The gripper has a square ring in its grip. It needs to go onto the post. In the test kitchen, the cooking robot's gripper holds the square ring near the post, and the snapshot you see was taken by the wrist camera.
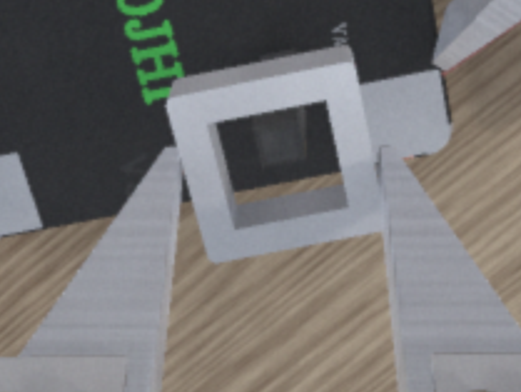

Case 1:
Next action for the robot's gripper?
It's lined up and straight, so push it straight on.
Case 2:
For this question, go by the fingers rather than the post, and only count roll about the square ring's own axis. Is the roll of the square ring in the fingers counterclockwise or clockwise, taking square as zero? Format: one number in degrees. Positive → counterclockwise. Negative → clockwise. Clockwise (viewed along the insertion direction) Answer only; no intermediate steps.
+12
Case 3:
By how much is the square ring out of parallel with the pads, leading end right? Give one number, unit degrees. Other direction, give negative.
0
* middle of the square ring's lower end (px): [279, 144]
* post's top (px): [279, 146]
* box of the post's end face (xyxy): [260, 128, 299, 163]
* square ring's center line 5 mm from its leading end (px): [279, 157]
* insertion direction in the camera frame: [-0.02, -0.35, 0.94]
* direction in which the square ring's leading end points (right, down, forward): [-0.03, -0.36, 0.93]
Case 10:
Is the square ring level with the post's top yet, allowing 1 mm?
yes
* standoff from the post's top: 0.4 mm
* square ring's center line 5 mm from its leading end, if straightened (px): [278, 157]
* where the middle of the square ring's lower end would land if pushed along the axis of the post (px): [279, 143]
